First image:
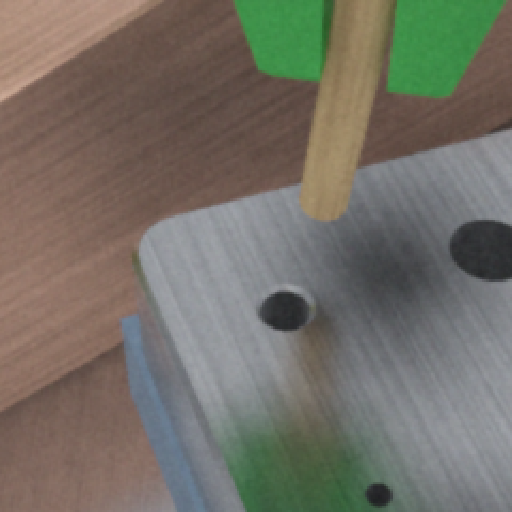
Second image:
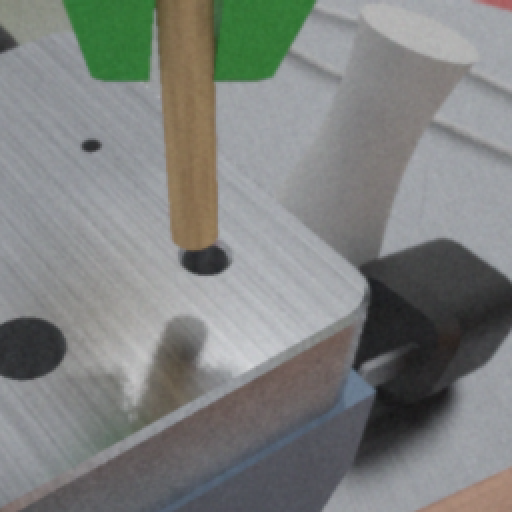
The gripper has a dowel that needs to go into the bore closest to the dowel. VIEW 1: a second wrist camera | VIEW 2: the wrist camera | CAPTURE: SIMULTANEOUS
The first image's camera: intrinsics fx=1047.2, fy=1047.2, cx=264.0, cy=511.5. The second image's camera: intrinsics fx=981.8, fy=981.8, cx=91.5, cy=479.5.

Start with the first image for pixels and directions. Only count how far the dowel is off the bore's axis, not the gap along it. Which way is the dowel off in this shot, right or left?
It's off to the right.
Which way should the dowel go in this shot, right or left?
It should go left.
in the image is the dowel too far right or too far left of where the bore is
too far right
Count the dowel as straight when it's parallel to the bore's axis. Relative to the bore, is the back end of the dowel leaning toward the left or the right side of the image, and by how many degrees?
Toward the right side, 4 degrees
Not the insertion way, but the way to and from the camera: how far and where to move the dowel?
6 mm closer to the camera
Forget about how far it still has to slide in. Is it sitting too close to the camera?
No
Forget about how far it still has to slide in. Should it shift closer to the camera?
Yes
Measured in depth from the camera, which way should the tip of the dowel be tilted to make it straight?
Toward the camera
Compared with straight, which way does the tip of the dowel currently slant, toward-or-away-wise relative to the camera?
Away from the camera
